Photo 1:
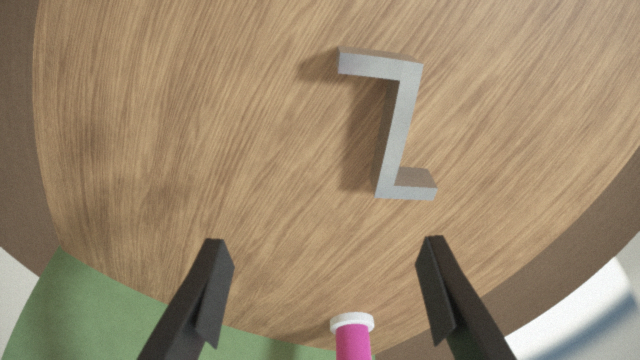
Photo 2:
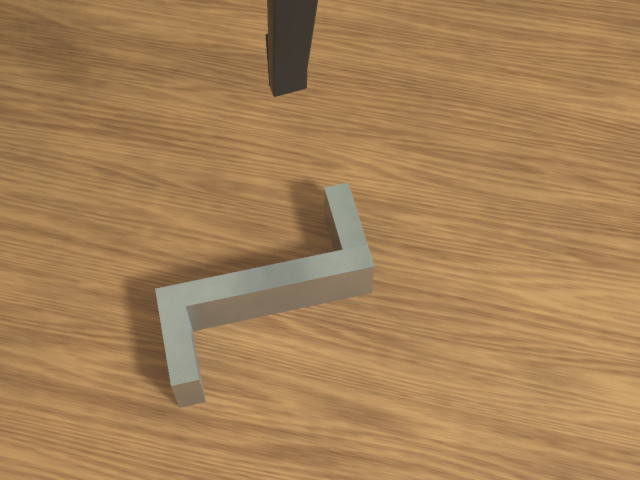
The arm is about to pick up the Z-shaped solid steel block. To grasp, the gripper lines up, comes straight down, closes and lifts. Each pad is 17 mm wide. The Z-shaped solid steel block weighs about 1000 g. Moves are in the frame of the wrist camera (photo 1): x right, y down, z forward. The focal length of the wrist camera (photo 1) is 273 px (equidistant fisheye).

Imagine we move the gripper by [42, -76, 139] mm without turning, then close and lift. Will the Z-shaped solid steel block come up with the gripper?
Yes.

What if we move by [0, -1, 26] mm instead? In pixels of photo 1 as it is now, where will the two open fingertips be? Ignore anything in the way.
[247, 237] and [400, 235]

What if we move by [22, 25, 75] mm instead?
[301, 261] and [408, 257]
